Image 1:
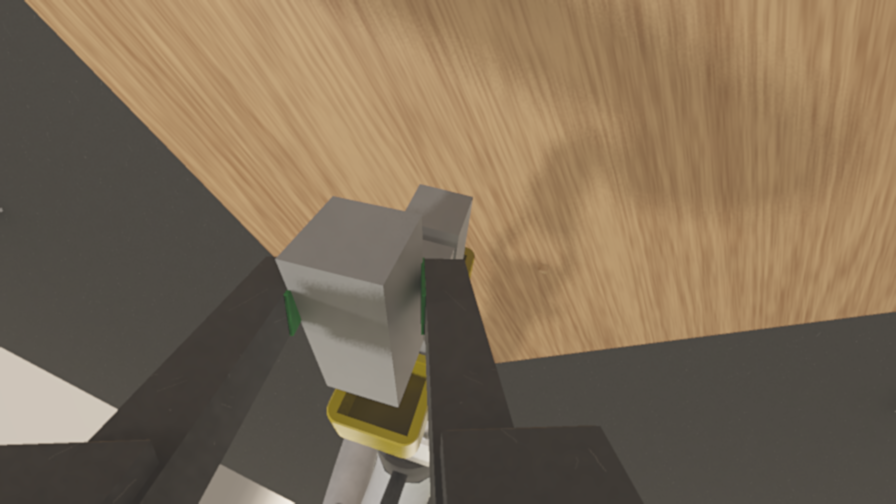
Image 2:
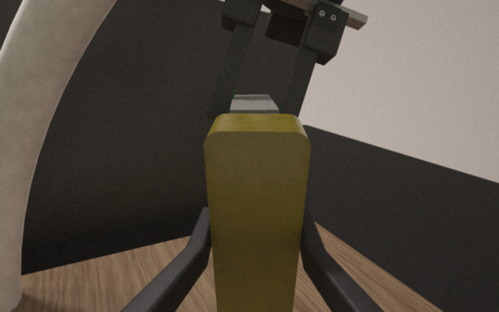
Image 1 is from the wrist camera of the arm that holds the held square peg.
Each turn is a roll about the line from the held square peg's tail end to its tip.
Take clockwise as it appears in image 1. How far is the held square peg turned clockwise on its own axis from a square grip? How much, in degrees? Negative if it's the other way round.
19
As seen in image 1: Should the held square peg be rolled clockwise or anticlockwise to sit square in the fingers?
anticlockwise
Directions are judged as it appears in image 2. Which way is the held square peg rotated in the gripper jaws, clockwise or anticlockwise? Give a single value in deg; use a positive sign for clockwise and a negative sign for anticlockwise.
-19
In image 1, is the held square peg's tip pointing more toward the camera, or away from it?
away
